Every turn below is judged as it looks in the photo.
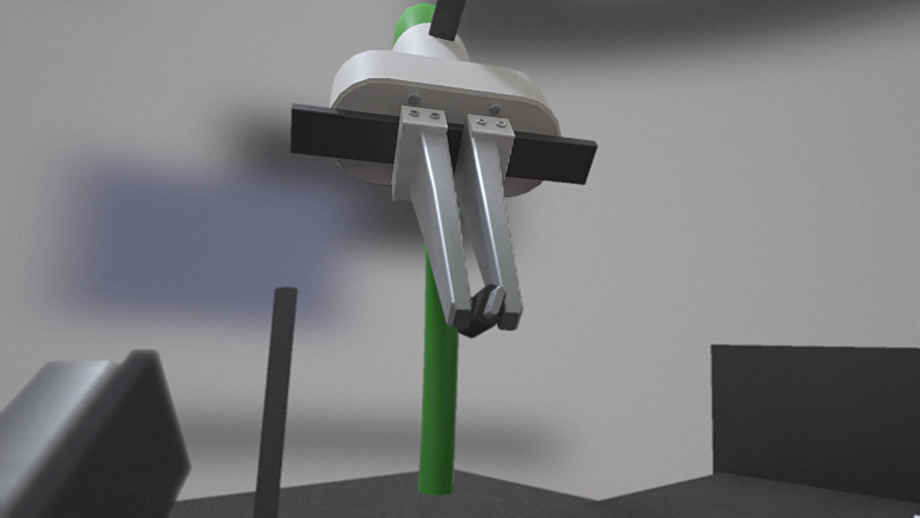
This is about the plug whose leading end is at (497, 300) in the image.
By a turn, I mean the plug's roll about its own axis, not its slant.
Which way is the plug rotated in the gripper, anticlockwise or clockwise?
clockwise
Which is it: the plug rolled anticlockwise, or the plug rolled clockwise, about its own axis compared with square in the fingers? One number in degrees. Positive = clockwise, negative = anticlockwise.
19
